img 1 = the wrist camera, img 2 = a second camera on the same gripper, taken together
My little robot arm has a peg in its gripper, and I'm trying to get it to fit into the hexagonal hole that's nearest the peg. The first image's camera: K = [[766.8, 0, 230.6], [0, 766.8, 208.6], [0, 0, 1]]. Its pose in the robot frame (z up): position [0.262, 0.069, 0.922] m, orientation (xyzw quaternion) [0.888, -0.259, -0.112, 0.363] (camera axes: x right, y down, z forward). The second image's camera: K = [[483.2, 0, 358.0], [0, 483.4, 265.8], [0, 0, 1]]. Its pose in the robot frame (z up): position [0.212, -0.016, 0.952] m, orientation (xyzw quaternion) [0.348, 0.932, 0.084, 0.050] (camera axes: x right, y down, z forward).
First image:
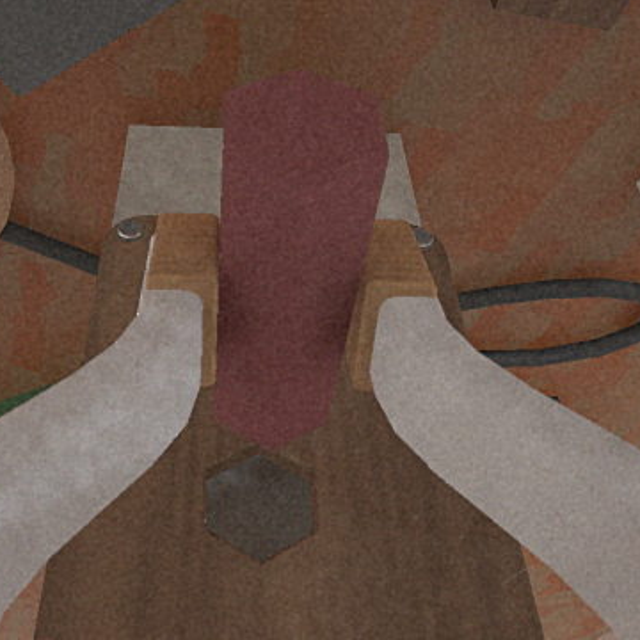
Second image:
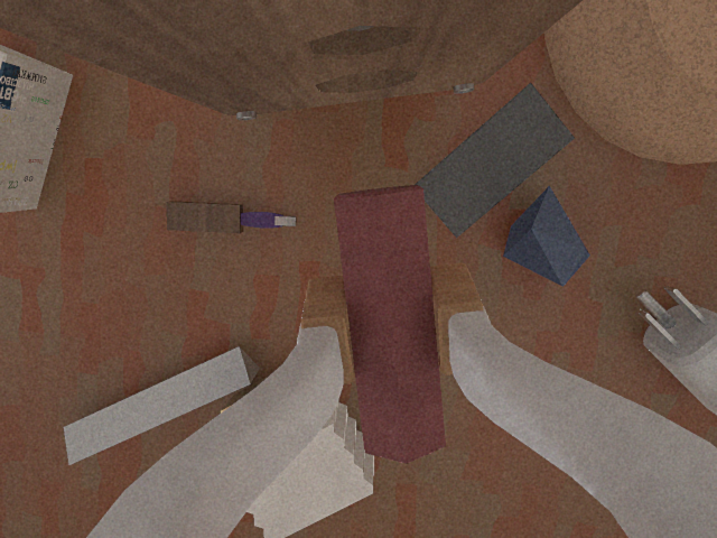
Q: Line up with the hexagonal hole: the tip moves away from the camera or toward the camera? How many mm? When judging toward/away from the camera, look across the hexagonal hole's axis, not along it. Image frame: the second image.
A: toward, 3.9 mm

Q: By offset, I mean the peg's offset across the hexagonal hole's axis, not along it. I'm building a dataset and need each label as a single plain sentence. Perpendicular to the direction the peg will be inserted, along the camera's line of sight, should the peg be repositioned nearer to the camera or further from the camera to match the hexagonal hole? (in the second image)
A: It should be repositioned nearer to the camera.
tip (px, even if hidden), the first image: [269, 395]
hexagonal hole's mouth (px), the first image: [259, 496]
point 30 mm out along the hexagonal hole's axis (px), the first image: [273, 396]
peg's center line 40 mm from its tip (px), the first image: [295, 191]
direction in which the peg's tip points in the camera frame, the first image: [-0.03, 0.71, 0.70]
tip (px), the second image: [377, 189]
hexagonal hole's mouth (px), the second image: [362, 44]
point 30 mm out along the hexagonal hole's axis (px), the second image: [381, 225]
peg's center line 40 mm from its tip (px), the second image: [399, 394]
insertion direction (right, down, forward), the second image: [-0.11, -0.98, -0.19]
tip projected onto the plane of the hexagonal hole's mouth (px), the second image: [363, 50]
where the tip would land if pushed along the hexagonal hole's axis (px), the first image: [259, 473]
